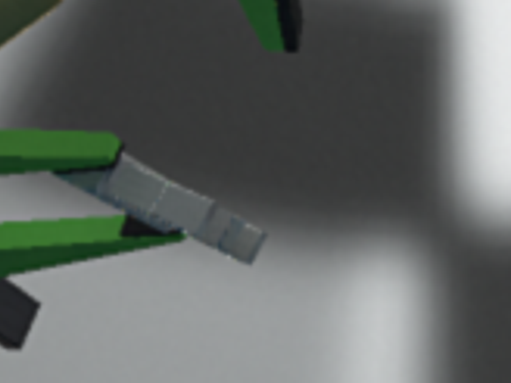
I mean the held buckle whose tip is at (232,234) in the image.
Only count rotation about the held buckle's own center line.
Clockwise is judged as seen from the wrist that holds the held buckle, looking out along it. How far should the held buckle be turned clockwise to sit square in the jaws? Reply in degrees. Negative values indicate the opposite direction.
-11
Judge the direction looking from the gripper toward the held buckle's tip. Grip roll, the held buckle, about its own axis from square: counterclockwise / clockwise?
clockwise
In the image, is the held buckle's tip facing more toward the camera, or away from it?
toward
